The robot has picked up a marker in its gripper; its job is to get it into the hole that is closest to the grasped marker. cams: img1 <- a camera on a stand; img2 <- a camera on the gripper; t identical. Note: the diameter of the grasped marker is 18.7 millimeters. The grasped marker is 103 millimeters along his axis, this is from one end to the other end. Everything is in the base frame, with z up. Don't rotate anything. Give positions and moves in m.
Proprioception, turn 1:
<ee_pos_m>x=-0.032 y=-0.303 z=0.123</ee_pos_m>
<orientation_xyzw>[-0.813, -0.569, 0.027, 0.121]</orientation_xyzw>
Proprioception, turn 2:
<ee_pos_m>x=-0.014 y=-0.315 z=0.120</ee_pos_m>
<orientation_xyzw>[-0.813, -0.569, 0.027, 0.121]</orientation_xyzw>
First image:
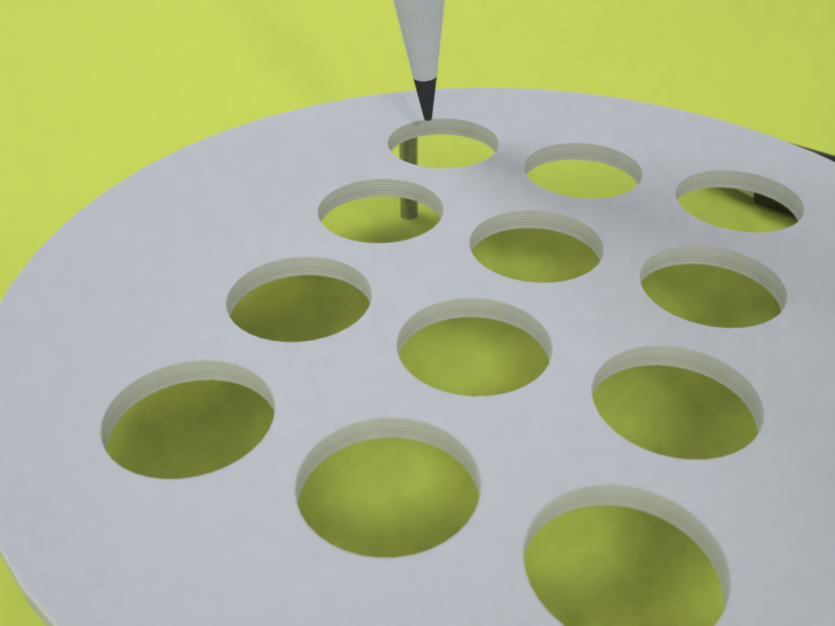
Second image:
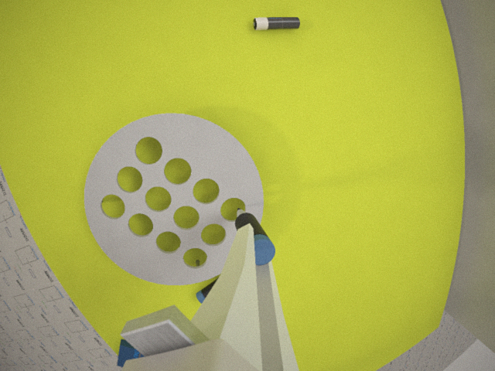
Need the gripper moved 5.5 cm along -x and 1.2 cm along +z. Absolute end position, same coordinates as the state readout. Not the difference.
x=-0.069 y=-0.315 z=0.132

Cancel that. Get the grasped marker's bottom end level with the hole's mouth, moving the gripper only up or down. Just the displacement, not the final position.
x=0.000 y=0.000 z=-0.004

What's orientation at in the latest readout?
[-0.813, -0.569, 0.027, 0.121]
